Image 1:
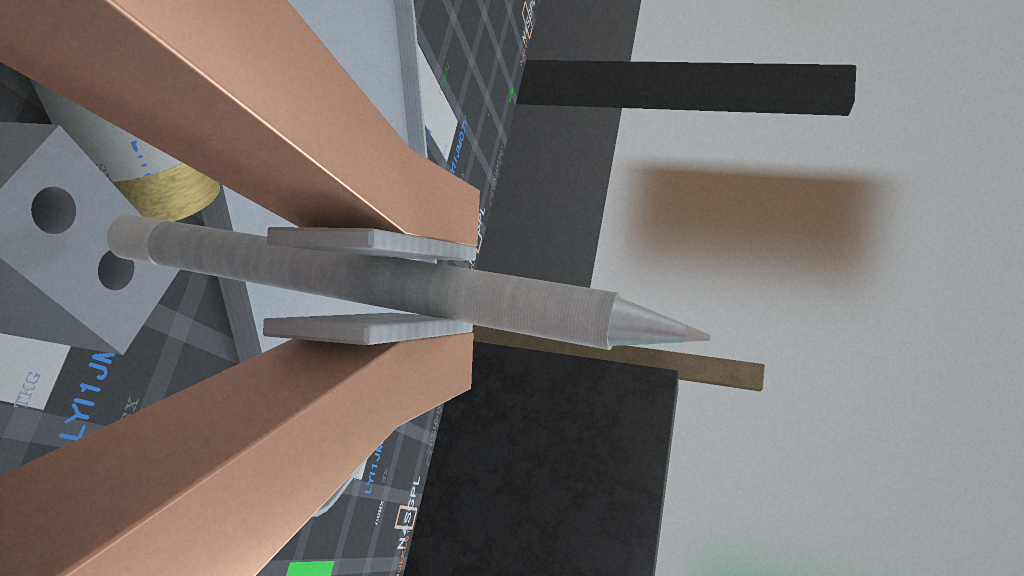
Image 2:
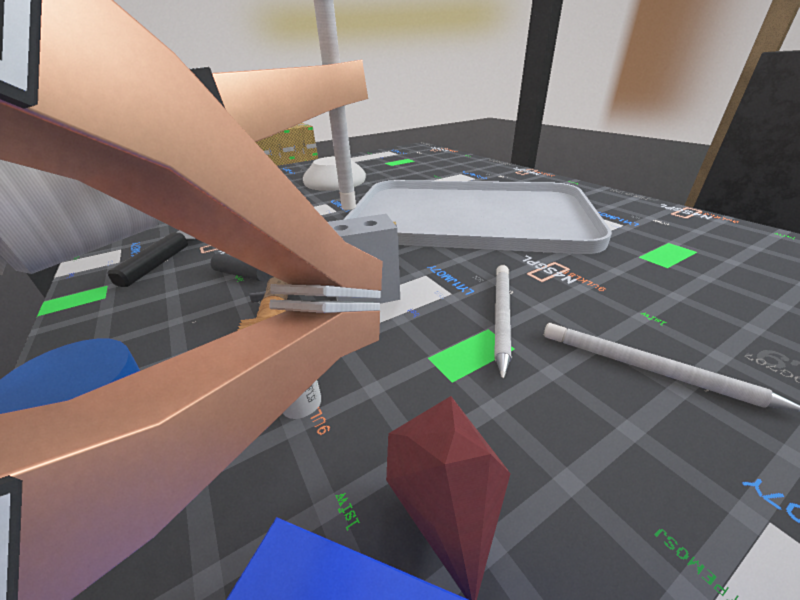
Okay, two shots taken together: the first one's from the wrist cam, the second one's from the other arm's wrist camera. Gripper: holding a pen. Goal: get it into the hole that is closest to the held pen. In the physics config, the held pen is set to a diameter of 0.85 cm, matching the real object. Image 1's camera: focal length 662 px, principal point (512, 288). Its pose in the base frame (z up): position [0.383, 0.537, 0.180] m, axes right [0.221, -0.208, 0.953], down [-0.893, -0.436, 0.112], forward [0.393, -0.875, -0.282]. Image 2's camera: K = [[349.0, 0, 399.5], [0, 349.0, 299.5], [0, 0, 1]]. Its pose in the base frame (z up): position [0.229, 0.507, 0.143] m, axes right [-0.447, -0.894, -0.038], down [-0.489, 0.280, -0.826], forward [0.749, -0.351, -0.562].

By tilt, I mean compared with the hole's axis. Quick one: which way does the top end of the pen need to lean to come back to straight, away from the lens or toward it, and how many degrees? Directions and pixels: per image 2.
Away from the lens, 3°
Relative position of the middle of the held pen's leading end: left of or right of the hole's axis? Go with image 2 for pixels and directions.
right
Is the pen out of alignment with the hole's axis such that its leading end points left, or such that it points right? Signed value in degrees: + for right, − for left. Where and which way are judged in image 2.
0
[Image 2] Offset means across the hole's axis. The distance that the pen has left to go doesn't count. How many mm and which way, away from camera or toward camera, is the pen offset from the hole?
1.1 mm away from the camera.
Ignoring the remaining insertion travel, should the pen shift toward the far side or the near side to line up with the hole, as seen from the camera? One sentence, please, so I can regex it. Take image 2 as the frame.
It should shift toward the near side.
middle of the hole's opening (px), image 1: (54, 210)
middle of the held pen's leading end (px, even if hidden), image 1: (123, 235)
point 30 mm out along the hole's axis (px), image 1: (183, 223)
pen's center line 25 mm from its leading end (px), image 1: (227, 254)
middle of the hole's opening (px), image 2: (341, 227)
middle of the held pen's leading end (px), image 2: (348, 208)
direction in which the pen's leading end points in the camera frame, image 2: [0.03, 0.79, 0.61]
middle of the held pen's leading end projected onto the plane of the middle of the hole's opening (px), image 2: (351, 225)
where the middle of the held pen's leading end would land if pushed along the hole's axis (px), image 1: (78, 230)
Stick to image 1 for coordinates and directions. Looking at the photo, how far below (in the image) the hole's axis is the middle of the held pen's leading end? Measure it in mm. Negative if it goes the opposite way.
3.4
